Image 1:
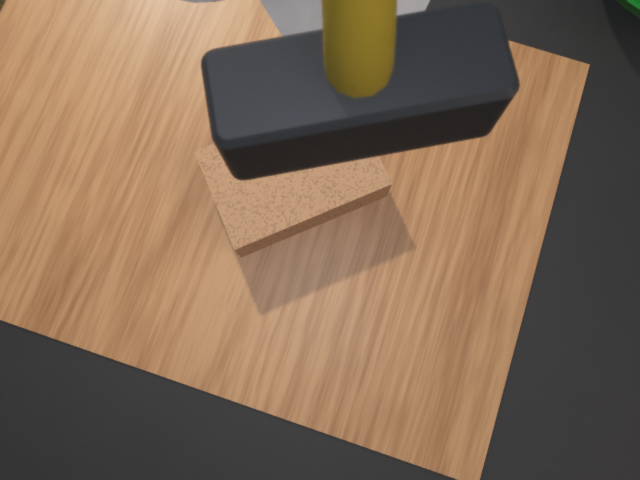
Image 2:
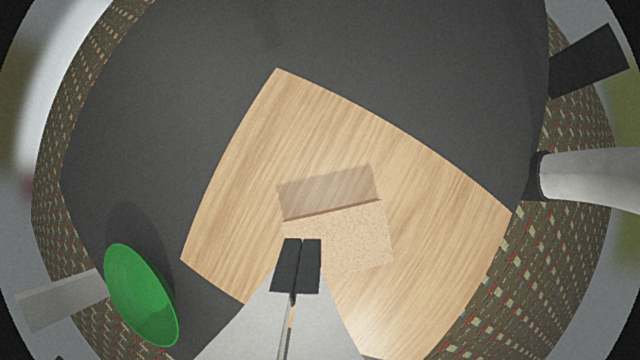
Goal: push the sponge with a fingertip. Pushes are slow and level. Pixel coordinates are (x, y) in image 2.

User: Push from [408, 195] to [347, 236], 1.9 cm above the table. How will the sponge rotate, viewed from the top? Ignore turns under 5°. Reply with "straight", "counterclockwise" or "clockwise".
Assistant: straight

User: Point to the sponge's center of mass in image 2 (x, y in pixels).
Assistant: [338, 240]
